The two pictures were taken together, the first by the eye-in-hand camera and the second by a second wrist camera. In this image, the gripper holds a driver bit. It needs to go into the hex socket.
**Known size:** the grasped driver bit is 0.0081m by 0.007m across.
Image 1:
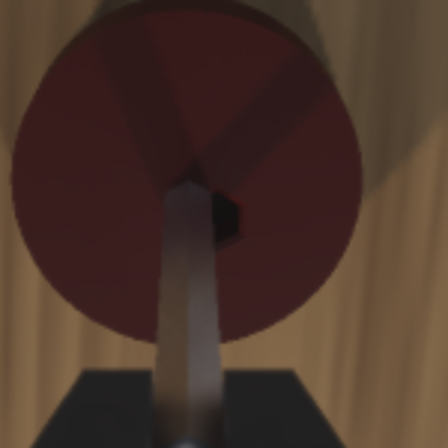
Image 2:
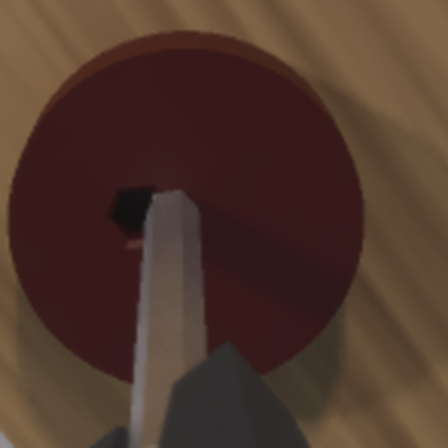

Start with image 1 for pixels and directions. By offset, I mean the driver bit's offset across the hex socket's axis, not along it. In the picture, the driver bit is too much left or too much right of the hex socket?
Too much left

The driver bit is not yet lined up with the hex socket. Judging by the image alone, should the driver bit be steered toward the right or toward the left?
Toward the right

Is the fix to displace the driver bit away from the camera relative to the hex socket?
Yes

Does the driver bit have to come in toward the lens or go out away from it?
out
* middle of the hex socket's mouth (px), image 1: (215, 220)
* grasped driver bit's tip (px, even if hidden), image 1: (188, 204)
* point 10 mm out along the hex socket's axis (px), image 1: (216, 241)
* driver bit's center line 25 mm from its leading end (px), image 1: (188, 259)
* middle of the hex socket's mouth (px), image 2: (139, 217)
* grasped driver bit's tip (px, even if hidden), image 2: (172, 213)
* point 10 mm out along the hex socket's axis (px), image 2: (137, 237)
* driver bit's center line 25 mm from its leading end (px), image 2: (171, 268)
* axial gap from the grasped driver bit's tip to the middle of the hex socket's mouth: 0.2 mm
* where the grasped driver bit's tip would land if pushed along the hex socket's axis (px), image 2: (172, 212)
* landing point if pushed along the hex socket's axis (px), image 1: (188, 203)
